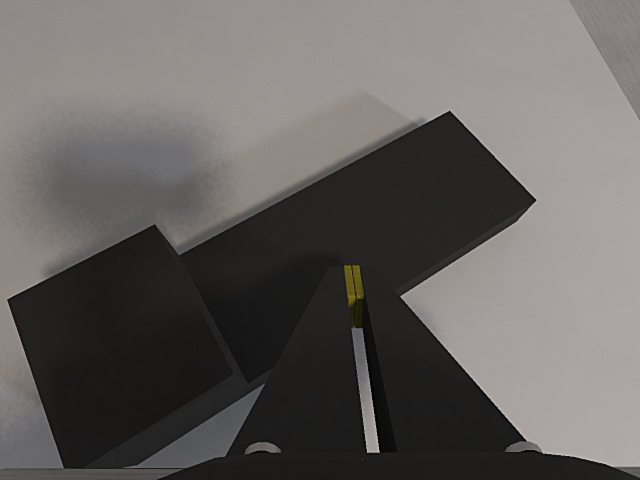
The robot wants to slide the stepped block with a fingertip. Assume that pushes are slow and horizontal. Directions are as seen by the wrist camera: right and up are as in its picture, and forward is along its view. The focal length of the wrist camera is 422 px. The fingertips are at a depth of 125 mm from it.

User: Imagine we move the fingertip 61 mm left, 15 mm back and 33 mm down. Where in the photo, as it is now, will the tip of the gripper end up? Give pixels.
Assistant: (120, 412)

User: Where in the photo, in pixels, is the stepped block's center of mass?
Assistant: (274, 282)

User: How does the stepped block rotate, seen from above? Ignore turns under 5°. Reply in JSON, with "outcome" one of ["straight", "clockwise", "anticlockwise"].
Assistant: {"outcome": "clockwise"}

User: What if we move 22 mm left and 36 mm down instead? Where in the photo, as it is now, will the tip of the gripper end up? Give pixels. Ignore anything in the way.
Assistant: (275, 401)

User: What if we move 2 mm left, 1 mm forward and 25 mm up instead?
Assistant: (345, 194)

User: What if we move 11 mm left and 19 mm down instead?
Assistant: (313, 344)

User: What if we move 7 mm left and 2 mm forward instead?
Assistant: (326, 279)

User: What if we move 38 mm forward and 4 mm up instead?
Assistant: (343, 260)

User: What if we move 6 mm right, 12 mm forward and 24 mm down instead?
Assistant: (365, 349)
